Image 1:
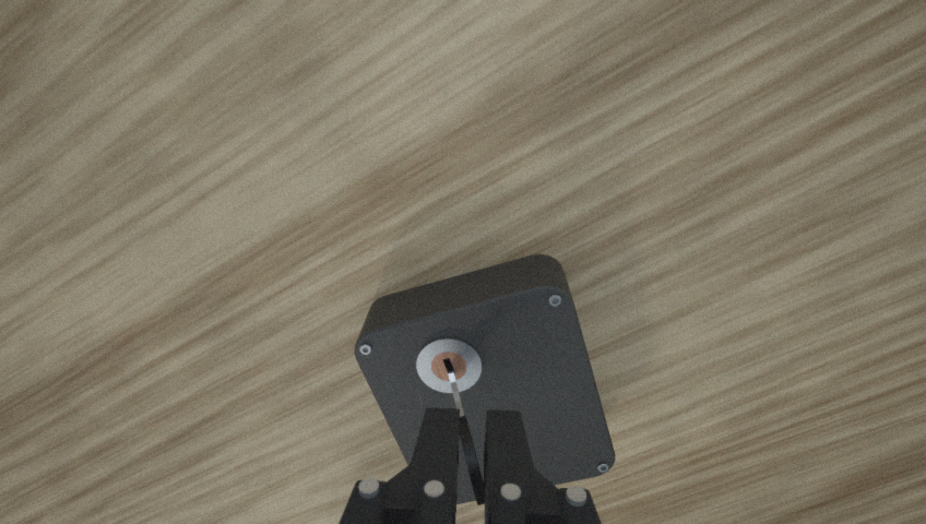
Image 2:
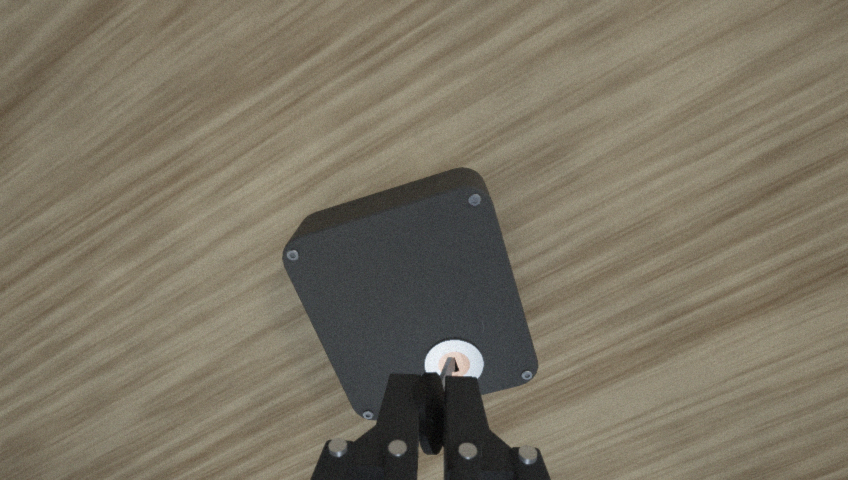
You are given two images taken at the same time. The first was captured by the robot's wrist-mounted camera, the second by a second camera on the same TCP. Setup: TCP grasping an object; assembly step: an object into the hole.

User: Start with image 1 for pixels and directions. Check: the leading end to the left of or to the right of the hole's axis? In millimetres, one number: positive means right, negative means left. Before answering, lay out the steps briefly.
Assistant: Leading end at (451, 373), hole at (449, 366)
Gap along the axis ≈ 0.5 mm
Pushed straight in, it lands at (451, 372)
Its miss has a component of 2.7 px right
Scale that way ≈ 2.97 px/mm
Offset = 2.7 / 2.97 = 0.9 mm
So: 0.9

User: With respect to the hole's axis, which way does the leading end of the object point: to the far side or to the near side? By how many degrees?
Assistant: near side, 8°

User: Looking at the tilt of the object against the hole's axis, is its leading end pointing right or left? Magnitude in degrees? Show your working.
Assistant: Leading end at (451, 373)
30 mm back along its center line: (469, 447)
If it were straight, that would be at (444, 437)
The difference has a component of 25.5 px right
At about 3.48 px/mm, that's 25.5 / 3.48 = 7.3 mm
Its back end leans asin(7.3 / 30) = 14° that way, so its leading end points left
So: left, 14°

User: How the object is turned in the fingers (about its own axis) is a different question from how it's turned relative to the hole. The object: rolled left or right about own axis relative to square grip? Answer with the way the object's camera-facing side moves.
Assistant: left

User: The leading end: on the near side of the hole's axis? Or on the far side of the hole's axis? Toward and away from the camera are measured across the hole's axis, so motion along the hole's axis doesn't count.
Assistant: far side

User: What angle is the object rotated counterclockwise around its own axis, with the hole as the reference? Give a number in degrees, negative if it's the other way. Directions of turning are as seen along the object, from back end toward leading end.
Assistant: -7
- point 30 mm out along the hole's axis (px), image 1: (442, 430)
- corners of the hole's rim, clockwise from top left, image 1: (442, 359), (449, 357), (455, 373), (448, 375)
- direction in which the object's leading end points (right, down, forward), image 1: [-0.19, -0.55, 0.81]
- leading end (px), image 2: (452, 360)
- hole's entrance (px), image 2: (454, 364)
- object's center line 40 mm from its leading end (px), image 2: (427, 423)
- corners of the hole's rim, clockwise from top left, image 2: (448, 358), (454, 357), (459, 371), (453, 372)
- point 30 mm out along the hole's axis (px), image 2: (458, 423)
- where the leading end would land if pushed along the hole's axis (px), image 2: (452, 360)
